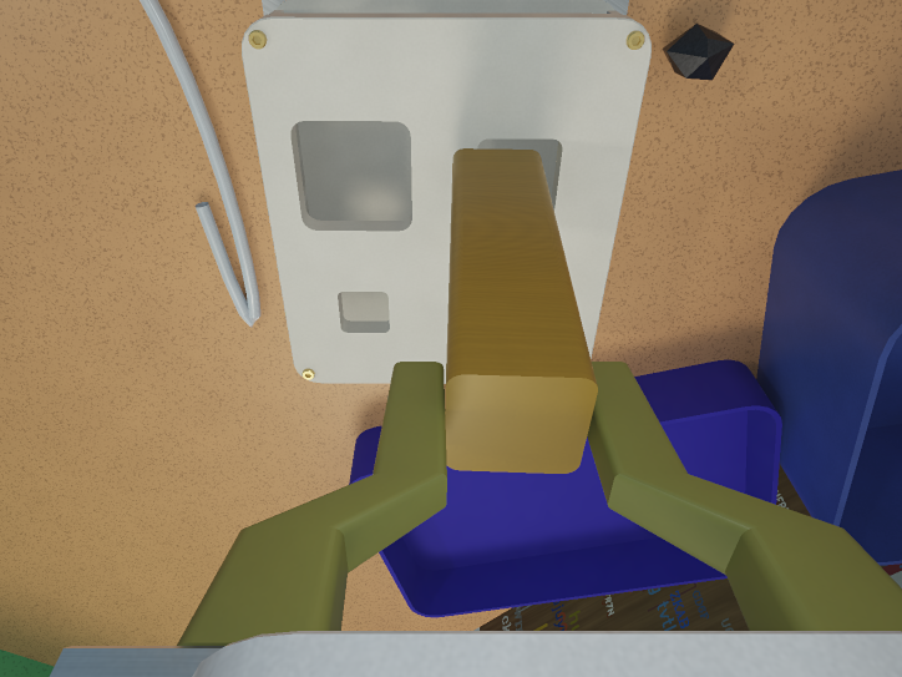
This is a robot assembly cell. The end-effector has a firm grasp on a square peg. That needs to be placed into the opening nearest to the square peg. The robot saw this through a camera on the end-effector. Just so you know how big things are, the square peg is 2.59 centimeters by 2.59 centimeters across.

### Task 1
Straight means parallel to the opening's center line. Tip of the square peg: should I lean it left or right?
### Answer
Left.
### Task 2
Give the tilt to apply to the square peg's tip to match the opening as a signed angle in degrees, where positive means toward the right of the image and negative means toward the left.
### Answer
-3°
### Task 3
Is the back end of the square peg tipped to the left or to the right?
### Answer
left
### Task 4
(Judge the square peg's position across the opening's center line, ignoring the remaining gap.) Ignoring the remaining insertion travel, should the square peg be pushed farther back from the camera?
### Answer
Yes.
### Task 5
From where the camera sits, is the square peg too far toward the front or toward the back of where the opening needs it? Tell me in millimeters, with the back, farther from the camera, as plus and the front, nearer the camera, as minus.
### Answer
-3 mm
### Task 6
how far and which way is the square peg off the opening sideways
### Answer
7 mm left
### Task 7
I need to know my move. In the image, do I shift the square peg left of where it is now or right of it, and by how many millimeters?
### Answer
Right of it, 7 mm
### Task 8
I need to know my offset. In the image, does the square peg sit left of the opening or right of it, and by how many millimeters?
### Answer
Left of it, 7 mm
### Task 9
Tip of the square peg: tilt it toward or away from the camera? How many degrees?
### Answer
Away, 3°
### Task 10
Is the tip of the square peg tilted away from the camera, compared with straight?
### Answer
No
